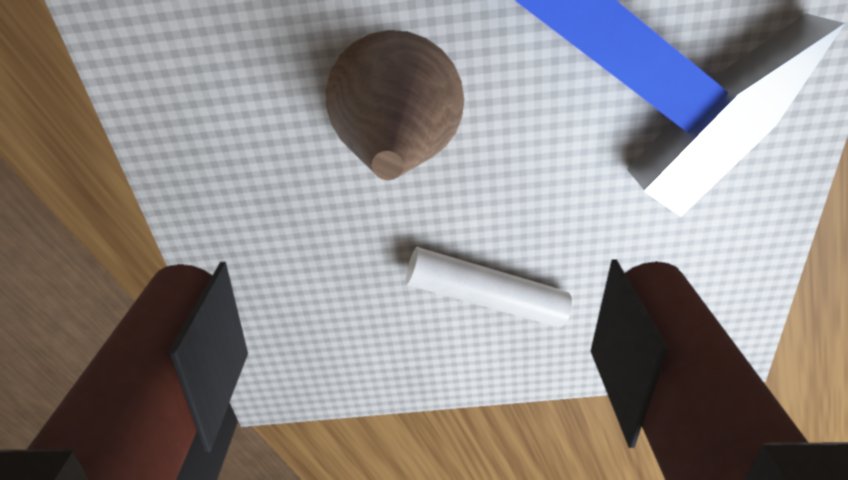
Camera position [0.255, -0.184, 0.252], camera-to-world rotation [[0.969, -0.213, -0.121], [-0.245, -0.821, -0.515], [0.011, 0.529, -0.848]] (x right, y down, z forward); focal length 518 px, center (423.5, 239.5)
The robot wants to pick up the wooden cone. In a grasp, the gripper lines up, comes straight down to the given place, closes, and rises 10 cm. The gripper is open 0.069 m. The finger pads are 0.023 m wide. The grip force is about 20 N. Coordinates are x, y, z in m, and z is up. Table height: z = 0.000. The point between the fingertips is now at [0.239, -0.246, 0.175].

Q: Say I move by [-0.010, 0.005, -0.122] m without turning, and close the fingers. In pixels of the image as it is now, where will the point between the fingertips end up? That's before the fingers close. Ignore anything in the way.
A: [390, 101]

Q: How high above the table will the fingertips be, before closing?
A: 0.052 m

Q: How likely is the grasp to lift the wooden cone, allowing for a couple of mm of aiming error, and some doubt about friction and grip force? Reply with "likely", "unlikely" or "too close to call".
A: too close to call
